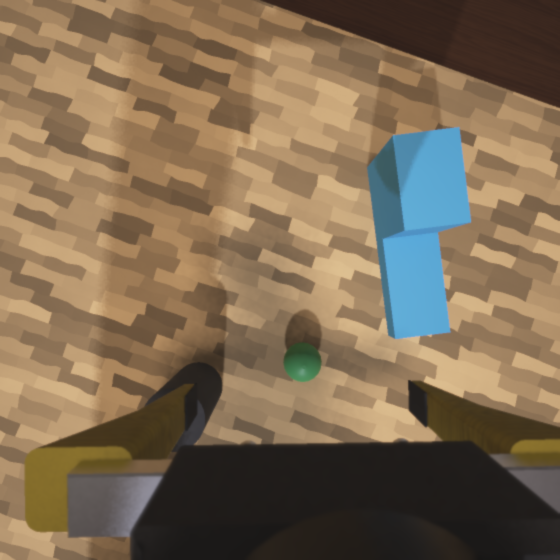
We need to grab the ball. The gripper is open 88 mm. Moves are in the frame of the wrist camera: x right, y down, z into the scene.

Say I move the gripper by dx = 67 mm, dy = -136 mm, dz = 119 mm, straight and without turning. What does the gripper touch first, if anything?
The stepped plastic block

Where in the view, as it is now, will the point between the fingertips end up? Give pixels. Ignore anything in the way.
(375, 171)
